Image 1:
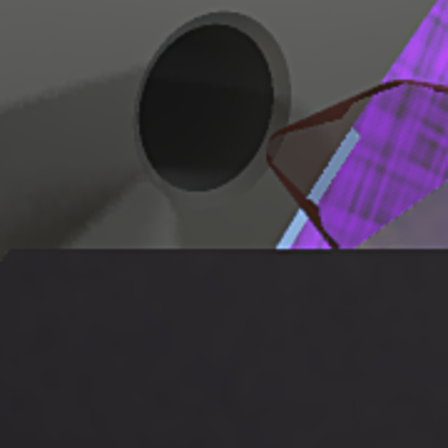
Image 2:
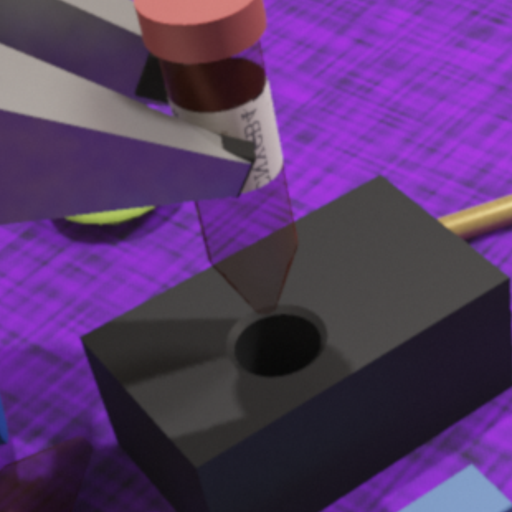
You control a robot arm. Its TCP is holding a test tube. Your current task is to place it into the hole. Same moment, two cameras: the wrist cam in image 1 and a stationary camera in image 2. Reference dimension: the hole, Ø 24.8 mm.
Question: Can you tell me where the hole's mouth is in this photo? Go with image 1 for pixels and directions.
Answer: (216, 111)

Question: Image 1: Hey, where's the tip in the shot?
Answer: (283, 150)

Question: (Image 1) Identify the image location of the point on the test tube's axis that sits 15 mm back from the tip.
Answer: (357, 169)

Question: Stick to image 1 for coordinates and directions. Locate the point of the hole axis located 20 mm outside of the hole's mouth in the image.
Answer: (303, 136)

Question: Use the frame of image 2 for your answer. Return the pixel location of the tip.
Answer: (265, 307)

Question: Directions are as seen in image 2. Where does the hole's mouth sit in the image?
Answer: (276, 340)

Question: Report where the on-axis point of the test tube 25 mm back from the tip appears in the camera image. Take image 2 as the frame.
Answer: (250, 237)

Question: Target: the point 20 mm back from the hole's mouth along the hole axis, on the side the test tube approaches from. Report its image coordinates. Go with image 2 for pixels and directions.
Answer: (265, 289)

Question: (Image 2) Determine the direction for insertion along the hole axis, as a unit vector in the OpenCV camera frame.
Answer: [0.03, 0.70, 0.72]

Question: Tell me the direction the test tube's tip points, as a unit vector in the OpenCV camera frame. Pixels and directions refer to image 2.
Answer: [0.04, 0.72, 0.69]

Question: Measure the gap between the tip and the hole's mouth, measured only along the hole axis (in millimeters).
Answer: 16

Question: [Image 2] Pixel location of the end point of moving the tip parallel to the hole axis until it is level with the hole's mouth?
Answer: (274, 347)

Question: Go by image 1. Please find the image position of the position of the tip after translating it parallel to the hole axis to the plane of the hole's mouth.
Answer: (216, 129)

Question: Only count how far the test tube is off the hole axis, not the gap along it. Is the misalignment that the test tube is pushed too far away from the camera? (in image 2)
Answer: No

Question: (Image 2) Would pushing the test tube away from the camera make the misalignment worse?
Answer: No

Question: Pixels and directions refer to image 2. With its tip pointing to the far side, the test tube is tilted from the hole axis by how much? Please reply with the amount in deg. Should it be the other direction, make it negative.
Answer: -2
